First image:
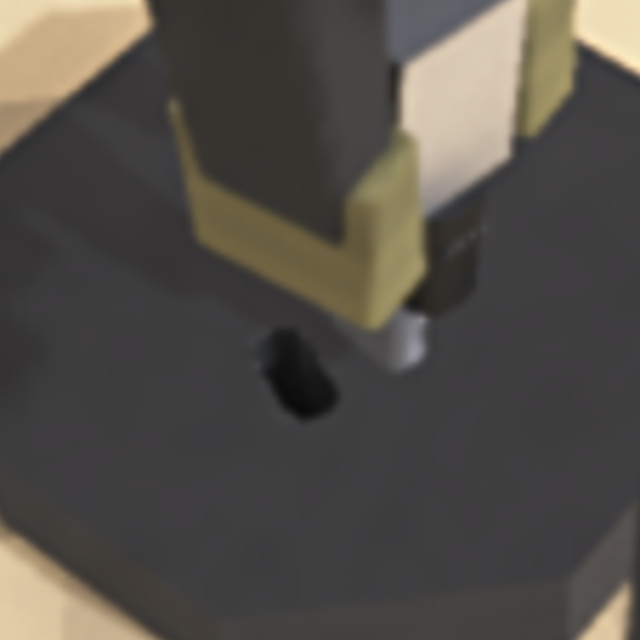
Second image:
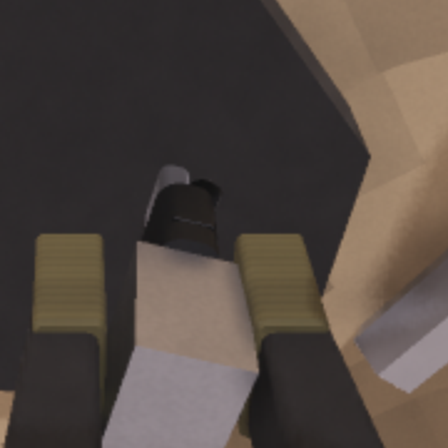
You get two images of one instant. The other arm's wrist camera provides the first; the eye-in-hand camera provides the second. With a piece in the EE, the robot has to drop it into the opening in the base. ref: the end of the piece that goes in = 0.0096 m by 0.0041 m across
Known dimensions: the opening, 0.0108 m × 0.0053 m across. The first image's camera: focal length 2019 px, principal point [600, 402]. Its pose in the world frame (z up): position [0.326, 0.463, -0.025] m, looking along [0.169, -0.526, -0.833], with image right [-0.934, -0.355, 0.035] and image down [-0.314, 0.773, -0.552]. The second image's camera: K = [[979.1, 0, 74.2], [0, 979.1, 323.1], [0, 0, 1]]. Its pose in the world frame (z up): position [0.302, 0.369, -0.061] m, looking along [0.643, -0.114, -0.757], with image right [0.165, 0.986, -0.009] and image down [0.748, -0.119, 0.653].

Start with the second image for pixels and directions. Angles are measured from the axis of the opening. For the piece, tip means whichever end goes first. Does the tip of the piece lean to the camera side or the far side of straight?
It leans to the far side, by 4.1°.
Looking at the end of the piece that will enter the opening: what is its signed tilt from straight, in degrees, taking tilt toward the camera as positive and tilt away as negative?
-4.1°
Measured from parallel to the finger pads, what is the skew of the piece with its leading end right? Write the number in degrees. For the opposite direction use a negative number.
3.4
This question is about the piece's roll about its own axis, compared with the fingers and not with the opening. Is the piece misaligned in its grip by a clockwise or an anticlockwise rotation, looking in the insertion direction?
Clockwise
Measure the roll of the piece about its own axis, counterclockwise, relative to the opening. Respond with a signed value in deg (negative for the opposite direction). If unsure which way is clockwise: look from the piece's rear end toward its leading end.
15.5
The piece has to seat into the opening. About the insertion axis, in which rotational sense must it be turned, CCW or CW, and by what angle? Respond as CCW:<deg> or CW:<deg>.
CW:15.5
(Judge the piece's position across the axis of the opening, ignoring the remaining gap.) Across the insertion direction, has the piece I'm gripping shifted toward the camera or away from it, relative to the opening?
It has shifted toward the camera.
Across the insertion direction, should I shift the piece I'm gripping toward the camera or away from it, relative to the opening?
I should shift it away from the camera.
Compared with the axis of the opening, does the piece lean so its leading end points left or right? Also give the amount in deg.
Right, 2.2°
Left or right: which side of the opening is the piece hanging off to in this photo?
left
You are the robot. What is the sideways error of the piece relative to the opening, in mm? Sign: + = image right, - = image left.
-3.2 mm
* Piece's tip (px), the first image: [375, 334]
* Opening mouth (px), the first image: [294, 373]
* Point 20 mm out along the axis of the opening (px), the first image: [273, 241]
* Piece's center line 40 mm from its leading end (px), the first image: [387, 23]
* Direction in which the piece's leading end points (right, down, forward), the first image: [-0.11, 0.56, 0.82]
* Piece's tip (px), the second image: [167, 194]
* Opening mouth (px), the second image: [191, 210]
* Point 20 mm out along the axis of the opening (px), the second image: [203, 294]
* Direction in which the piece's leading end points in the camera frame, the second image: [0.06, -0.60, 0.80]
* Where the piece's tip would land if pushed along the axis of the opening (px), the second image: [164, 172]
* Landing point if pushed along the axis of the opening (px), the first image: [378, 370]
